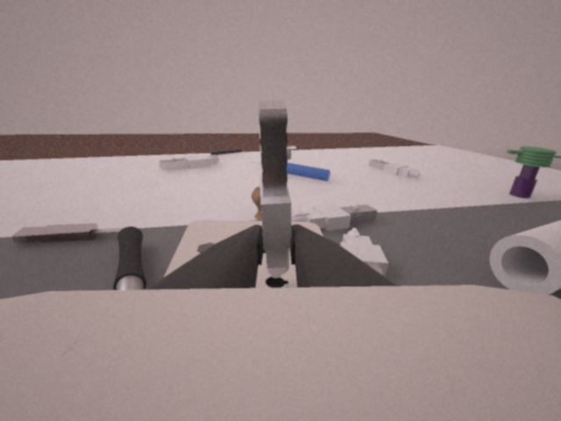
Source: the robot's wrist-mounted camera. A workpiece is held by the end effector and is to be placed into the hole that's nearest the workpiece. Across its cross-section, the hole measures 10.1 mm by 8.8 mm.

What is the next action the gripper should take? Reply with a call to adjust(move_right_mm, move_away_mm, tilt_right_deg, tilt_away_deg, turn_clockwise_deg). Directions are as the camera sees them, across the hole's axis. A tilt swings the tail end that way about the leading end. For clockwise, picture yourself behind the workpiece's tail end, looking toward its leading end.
adjust(-0.2, 1.6, 4, 9, 0)
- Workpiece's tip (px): (276, 273)
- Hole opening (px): (275, 282)
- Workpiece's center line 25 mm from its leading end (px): (275, 224)
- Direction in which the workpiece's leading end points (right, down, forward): [0.01, 0.85, 0.53]
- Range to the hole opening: 12.9 cm
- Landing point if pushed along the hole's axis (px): (275, 284)
